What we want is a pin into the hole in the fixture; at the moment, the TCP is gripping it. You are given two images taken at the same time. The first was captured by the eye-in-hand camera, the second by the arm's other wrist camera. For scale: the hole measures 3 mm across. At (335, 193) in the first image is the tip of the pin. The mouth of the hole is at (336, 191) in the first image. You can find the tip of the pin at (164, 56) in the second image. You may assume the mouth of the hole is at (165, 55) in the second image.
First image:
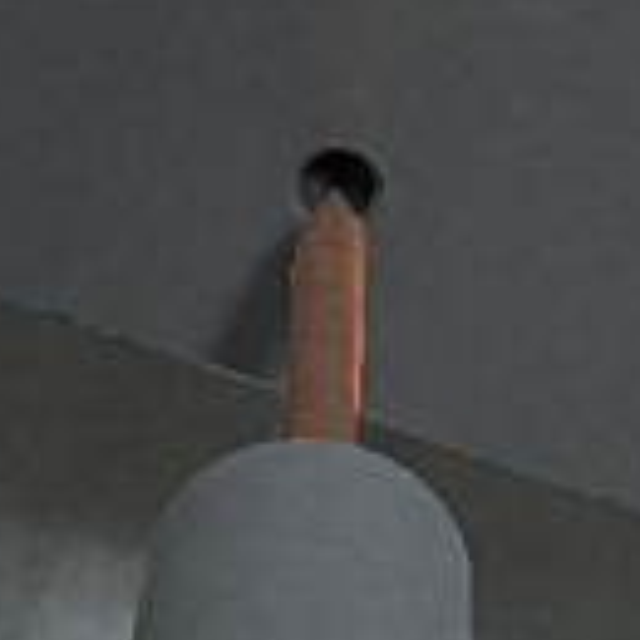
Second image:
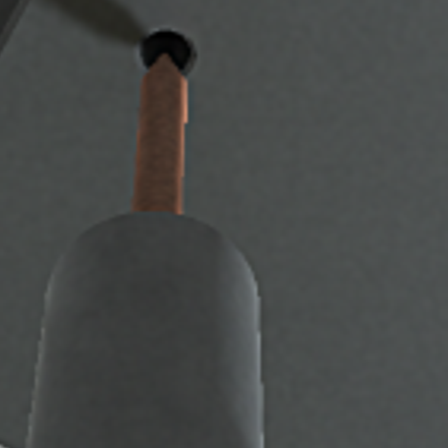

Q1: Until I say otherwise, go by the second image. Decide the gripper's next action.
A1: It's lined up and straight, so guide it straight in.
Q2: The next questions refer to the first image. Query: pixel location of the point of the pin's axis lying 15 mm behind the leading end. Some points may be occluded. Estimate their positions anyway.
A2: (320, 397)
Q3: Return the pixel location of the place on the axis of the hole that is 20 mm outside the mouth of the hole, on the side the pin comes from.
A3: (315, 474)
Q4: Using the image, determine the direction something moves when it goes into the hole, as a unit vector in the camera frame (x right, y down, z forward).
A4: [0.01, -0.28, 0.96]
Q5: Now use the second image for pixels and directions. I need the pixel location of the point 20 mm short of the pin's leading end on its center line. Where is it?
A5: (155, 236)
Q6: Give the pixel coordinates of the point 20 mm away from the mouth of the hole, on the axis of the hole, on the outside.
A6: (156, 235)
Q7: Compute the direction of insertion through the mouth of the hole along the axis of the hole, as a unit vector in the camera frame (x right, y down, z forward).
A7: [0.01, -0.28, 0.96]
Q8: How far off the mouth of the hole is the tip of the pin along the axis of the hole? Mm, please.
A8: 0 mm
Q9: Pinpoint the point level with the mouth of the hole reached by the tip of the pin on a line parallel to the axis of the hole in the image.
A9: (164, 54)
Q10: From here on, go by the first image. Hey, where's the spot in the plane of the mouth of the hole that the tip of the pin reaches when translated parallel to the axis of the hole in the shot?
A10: (335, 191)
